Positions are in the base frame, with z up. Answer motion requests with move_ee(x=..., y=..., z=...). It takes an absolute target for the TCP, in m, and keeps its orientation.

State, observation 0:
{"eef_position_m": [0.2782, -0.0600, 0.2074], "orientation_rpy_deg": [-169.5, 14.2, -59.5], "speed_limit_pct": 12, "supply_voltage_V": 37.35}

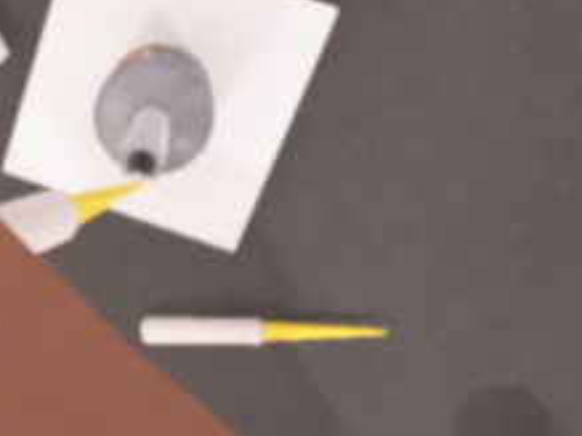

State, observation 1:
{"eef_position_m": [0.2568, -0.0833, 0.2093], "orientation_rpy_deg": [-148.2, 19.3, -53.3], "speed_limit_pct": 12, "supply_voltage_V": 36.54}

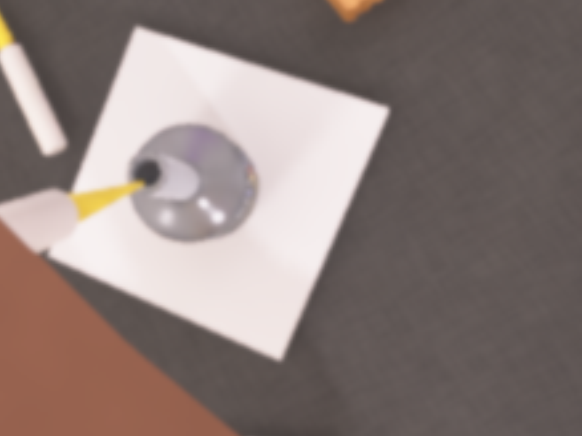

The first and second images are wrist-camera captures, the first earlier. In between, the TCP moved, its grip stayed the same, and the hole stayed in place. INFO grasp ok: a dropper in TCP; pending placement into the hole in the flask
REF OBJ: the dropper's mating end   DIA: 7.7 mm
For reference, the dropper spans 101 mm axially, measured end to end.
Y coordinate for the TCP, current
-0.0833
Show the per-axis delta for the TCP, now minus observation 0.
[-0.0214, -0.0233, 0.0019]
